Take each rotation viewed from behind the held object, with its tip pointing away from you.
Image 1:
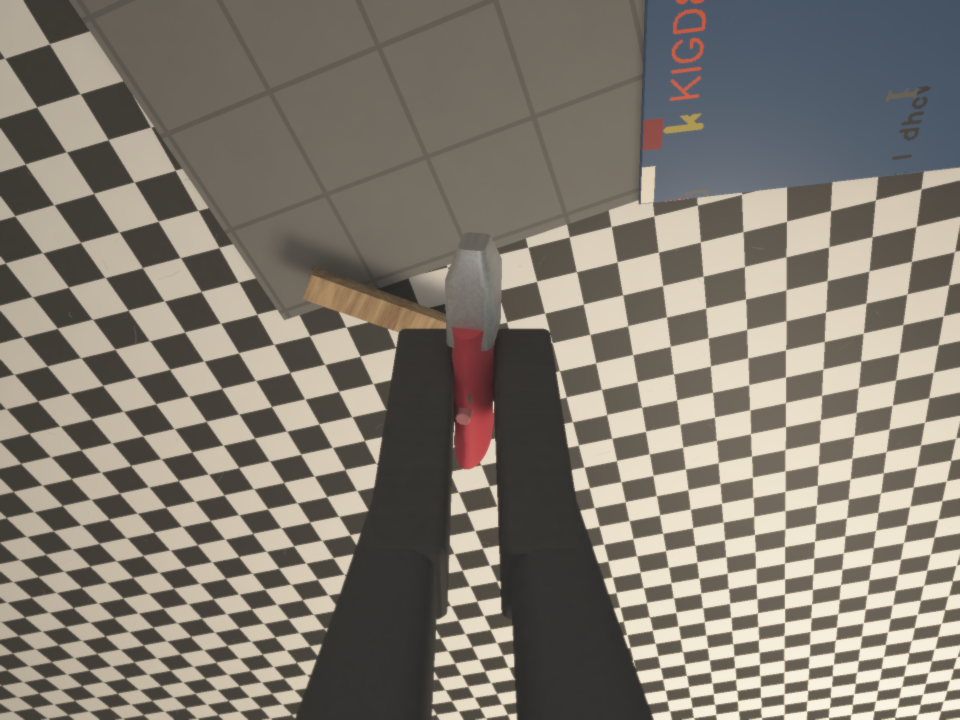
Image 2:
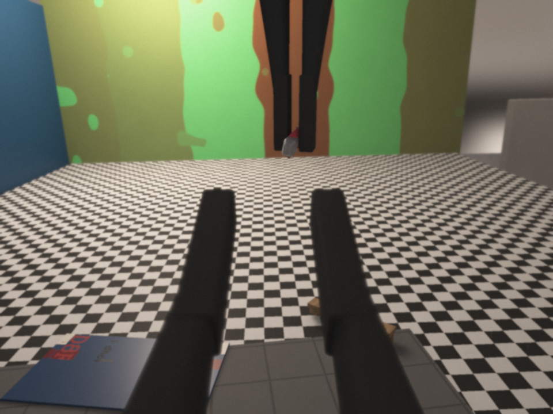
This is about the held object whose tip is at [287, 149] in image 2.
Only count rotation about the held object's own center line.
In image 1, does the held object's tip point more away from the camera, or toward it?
toward

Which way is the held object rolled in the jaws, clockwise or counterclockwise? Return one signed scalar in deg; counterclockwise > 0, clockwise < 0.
11

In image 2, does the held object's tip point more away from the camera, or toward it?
toward
